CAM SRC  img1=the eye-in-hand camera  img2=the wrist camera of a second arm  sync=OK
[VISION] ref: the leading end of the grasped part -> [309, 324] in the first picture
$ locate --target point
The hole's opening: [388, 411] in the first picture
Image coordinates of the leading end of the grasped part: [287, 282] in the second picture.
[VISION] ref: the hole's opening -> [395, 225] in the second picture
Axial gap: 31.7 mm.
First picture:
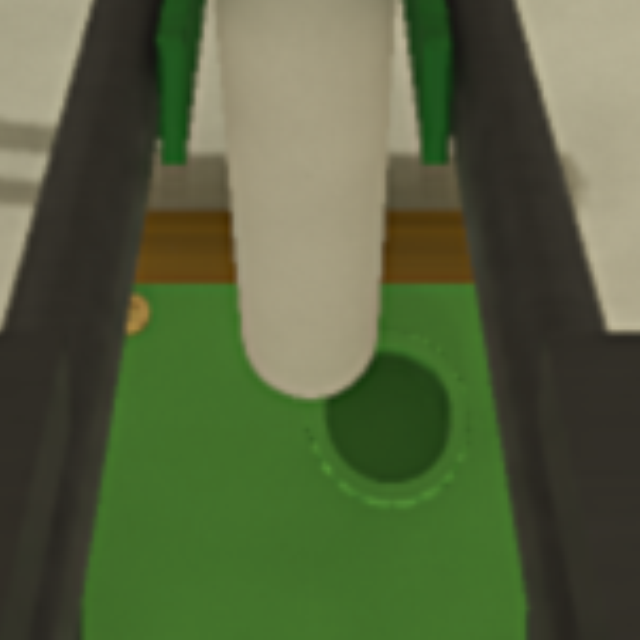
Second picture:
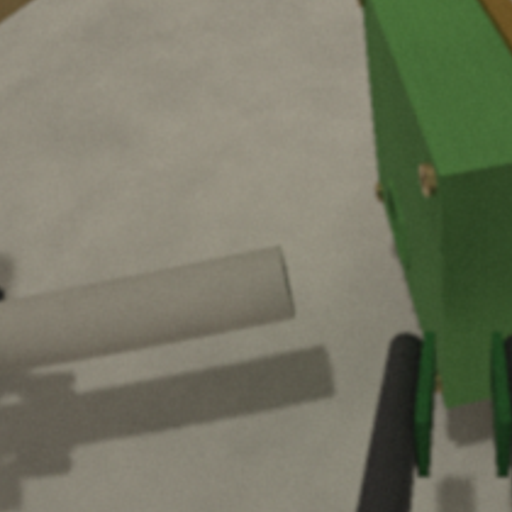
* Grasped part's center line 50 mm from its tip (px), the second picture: [107, 318]
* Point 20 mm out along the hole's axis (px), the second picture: [324, 239]
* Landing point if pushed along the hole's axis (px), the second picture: [405, 257]
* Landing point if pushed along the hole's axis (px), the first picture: [308, 415]

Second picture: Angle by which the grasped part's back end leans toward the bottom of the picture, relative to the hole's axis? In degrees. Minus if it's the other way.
0

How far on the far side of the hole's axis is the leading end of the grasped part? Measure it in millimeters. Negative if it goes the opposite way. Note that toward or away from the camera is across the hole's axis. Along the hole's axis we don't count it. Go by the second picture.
-8.8

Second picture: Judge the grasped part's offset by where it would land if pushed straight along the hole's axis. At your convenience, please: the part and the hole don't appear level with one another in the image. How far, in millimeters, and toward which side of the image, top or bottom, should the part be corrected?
Toward the top, 9.1 mm

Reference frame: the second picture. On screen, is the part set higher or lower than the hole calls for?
lower

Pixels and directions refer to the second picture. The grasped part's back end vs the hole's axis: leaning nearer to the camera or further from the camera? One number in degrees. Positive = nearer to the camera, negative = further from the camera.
1
